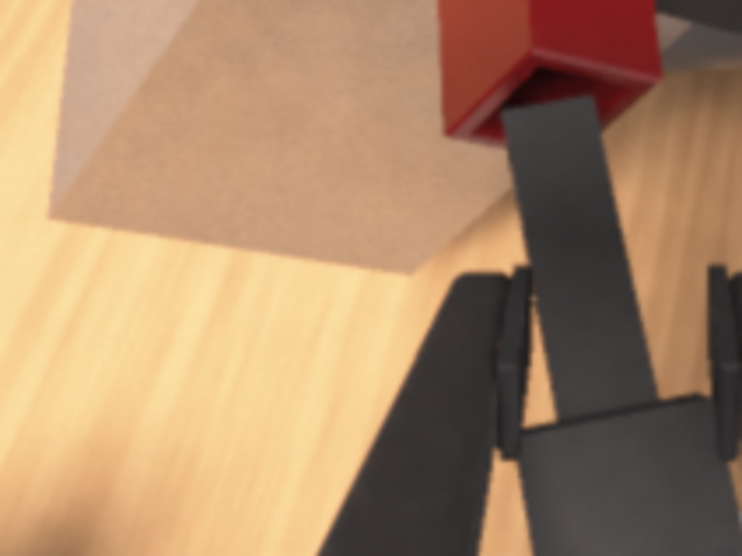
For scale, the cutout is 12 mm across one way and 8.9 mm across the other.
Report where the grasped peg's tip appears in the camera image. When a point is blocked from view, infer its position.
(549, 133)
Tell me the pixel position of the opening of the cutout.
(551, 111)
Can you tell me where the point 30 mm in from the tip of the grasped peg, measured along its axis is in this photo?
(617, 464)
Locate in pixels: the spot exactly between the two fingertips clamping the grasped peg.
(620, 305)
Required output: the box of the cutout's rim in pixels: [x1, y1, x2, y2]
[475, 69, 629, 150]
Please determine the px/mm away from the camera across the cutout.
5.6
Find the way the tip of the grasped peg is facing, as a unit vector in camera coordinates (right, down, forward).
[-0.20, -0.82, 0.53]
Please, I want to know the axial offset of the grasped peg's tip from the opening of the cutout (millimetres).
2 mm
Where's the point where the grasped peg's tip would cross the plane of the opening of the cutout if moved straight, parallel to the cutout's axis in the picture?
(548, 115)
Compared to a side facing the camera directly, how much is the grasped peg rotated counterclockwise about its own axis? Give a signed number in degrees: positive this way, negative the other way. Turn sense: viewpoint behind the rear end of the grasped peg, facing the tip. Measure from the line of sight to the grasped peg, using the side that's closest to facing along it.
-3.1
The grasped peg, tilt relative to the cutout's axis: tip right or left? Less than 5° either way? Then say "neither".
left
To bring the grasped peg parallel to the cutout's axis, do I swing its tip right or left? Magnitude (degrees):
right, 6.2°
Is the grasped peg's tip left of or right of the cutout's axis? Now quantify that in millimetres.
0 mm
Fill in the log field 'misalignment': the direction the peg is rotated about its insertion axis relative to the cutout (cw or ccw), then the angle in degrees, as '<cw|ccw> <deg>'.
ccw 32.0
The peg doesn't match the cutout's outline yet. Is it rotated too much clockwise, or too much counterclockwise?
It's rotated too much counterclockwise.
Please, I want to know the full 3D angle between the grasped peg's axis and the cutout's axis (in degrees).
6.3°
